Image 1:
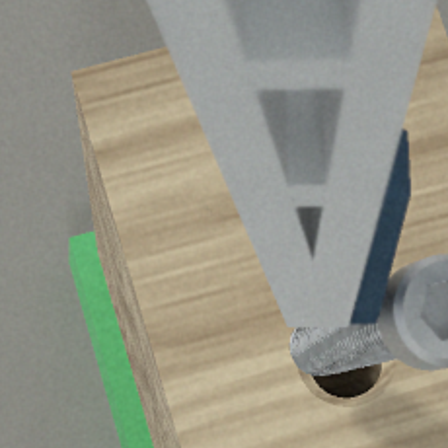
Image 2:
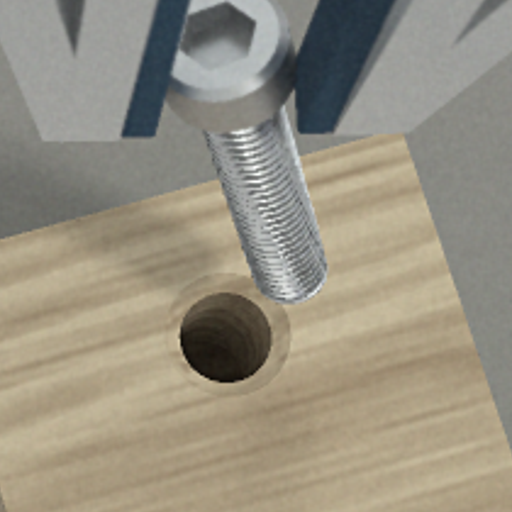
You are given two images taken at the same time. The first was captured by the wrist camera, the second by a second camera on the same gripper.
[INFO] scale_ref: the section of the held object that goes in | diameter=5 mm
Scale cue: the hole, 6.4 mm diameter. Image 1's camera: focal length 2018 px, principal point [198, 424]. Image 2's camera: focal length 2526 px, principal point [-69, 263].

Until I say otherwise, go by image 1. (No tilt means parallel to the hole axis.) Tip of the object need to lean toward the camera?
Yes
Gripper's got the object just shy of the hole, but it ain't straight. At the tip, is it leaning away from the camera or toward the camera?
Away
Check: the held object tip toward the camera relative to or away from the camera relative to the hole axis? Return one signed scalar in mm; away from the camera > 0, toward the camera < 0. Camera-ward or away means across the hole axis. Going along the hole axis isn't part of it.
-2.7
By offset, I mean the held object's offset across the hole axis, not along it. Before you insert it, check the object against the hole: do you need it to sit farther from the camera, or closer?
Farther
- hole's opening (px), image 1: [346, 359]
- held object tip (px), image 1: [316, 347]
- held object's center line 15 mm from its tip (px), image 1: [377, 330]
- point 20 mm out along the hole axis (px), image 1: [363, 277]
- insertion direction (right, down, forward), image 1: [0.01, 0.29, 0.96]
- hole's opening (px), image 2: [227, 334]
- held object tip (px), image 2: [290, 272]
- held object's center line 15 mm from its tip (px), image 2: [257, 163]
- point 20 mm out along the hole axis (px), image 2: [263, 268]
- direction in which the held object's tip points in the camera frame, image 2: [0.26, 0.44, 0.86]
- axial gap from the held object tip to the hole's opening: 9.6 mm
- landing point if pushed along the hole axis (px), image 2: [272, 303]
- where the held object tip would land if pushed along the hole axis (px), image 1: [311, 382]
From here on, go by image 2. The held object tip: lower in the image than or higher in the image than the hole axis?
higher
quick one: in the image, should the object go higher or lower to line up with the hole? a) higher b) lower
b
